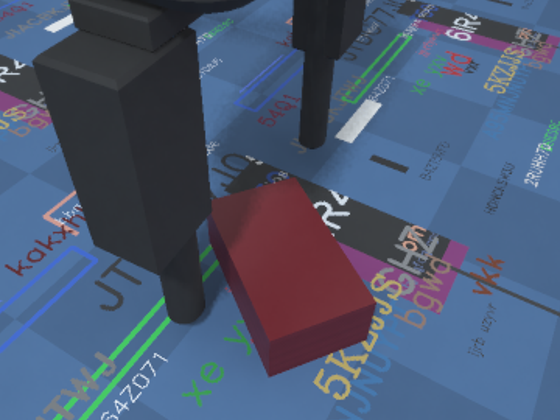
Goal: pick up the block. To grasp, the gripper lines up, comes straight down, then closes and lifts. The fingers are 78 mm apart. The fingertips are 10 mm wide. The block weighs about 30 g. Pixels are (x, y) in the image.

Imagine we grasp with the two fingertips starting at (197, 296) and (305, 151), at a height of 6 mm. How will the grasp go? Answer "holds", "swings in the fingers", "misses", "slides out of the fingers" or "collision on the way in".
slides out of the fingers
